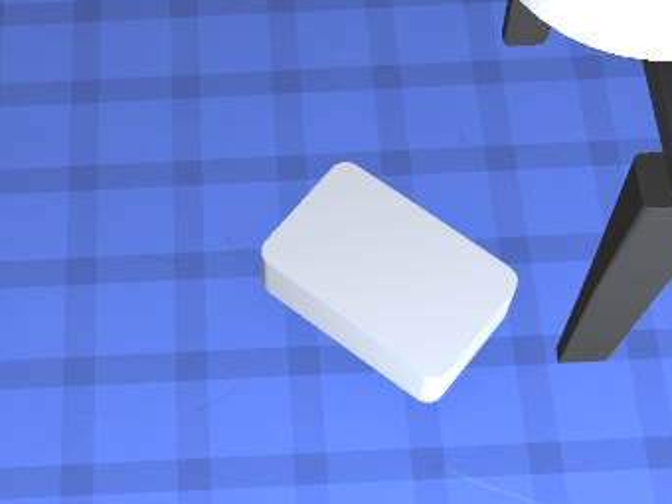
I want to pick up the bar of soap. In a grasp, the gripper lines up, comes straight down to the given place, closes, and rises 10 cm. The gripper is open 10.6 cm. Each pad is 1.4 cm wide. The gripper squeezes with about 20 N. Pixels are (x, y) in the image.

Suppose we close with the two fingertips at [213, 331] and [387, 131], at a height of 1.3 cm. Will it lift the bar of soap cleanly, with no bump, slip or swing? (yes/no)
yes
